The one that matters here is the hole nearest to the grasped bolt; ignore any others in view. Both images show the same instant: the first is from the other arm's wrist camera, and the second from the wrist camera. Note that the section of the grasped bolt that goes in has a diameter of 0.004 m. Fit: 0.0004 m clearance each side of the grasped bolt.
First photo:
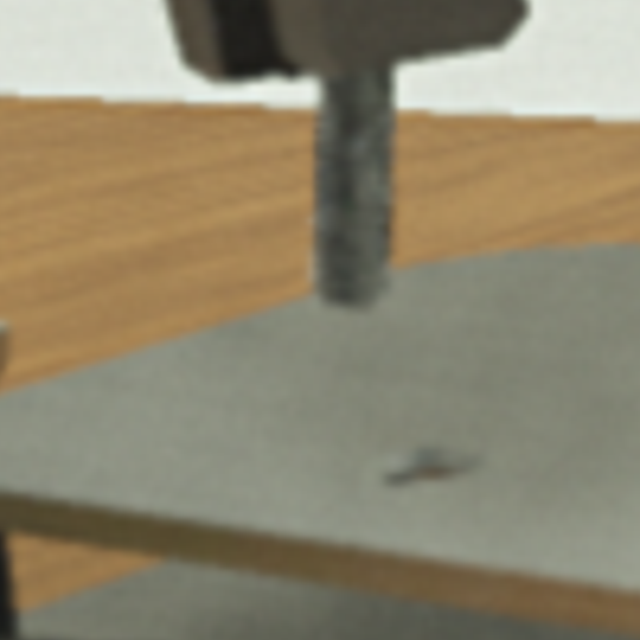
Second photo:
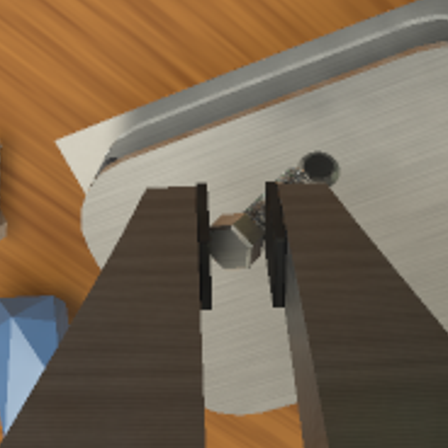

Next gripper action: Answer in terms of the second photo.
Swing the grasped bolt's back end 21° right, pivoting on its tip. Shift the grasped bolt 2.9 mm right and 3.5 mm farther from the camera. Then slide it straight in.
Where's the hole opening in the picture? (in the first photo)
[422, 464]
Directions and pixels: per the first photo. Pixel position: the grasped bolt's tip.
[350, 291]
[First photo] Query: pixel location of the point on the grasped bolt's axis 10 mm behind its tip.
[355, 116]
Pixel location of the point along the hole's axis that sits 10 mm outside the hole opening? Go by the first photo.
[402, 268]
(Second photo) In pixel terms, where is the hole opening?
[318, 170]
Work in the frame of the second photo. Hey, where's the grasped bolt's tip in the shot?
[297, 179]
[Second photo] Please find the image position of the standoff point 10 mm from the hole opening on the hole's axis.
[315, 203]
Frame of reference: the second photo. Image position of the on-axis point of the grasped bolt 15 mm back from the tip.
[248, 228]
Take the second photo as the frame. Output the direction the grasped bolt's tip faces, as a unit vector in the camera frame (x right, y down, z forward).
[0.52, -0.44, 0.74]
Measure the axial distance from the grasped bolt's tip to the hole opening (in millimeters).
9.9
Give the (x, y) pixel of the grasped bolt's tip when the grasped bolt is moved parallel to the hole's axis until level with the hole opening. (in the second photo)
[301, 148]
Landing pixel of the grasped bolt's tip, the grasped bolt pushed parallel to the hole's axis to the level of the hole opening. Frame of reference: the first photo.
[371, 488]
